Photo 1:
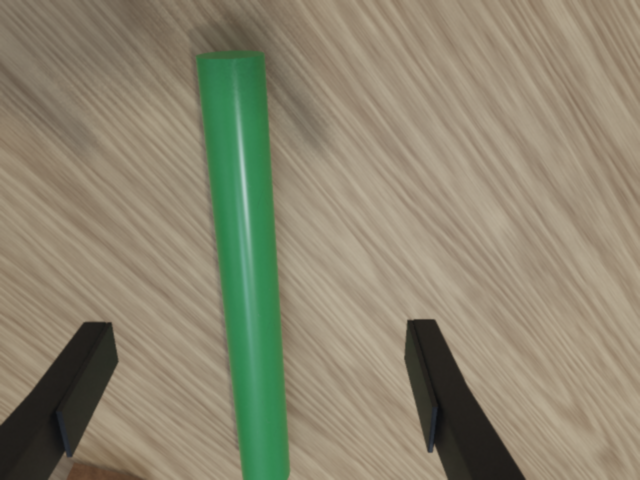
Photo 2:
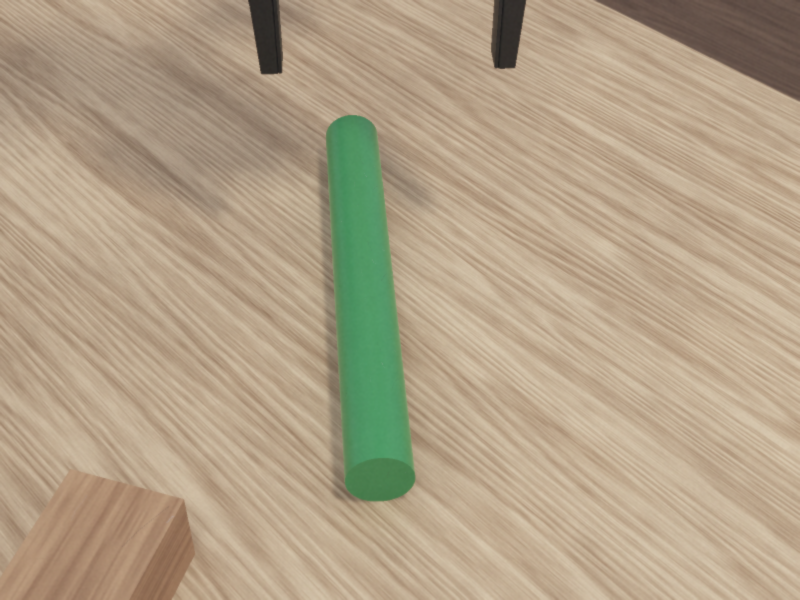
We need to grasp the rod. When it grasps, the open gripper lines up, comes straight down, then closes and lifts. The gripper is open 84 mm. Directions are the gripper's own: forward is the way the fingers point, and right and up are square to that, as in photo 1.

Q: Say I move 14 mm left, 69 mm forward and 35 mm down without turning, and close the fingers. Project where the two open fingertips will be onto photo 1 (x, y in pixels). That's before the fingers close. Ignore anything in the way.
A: (144, 316) and (342, 314)

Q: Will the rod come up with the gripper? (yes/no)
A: no
